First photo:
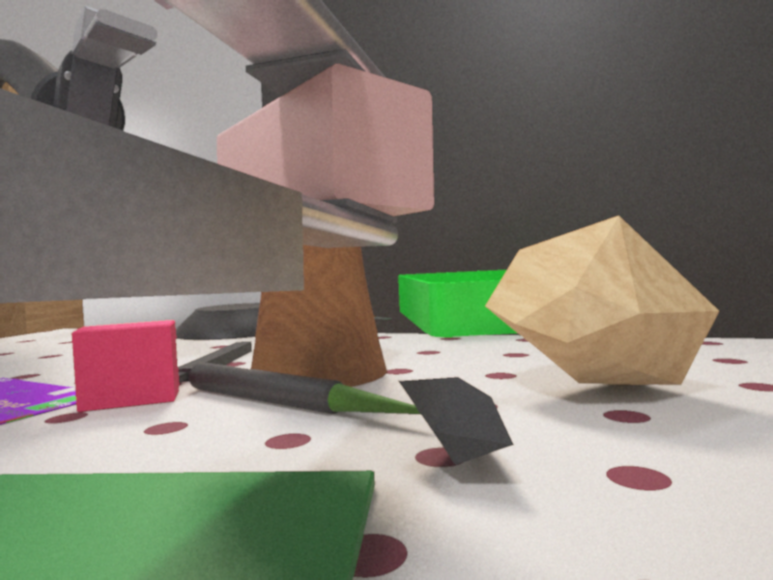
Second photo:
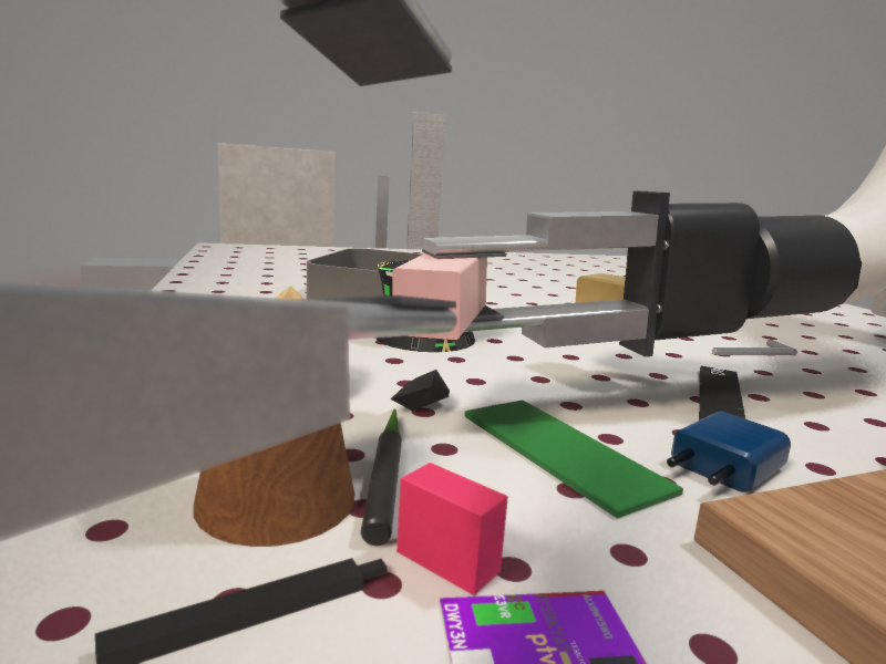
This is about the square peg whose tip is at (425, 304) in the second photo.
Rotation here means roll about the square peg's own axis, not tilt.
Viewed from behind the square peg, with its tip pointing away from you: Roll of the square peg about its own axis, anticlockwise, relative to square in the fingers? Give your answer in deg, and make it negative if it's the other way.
0
